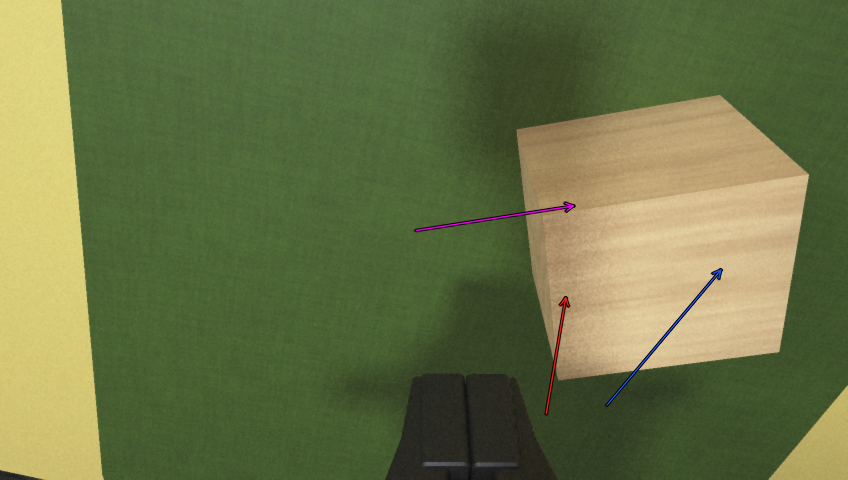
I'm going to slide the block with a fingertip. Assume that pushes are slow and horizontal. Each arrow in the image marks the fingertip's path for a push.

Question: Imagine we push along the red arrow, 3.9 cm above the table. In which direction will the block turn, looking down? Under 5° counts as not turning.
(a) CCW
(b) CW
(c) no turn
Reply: b
